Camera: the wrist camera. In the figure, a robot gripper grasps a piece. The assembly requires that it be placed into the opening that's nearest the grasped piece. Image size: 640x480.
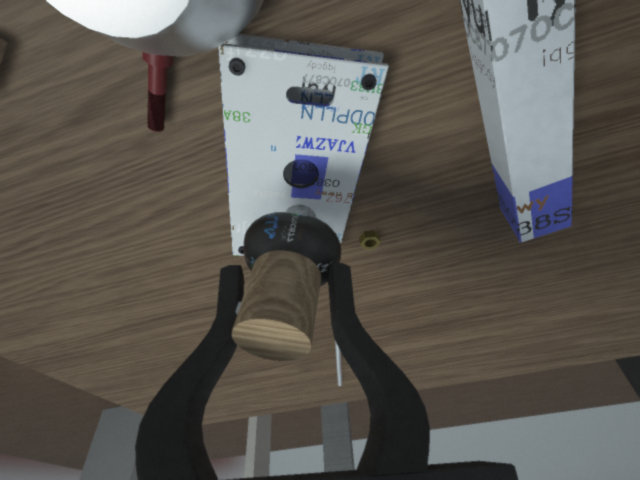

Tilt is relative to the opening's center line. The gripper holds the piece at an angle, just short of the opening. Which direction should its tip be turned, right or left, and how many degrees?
Left, 10 degrees
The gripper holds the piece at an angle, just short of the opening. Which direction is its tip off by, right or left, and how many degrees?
Right, 10 degrees
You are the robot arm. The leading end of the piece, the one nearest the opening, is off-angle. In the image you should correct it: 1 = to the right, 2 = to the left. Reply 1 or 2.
2
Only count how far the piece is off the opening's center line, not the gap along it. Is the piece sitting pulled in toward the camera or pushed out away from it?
Pushed out away from the camera, 11.4 mm.
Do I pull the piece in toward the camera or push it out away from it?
Pull it in toward the camera, 11.4 mm.
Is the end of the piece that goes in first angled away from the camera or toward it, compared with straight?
away
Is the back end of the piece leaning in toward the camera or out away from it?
toward
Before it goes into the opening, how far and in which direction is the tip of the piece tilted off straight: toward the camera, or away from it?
3° away from the camera
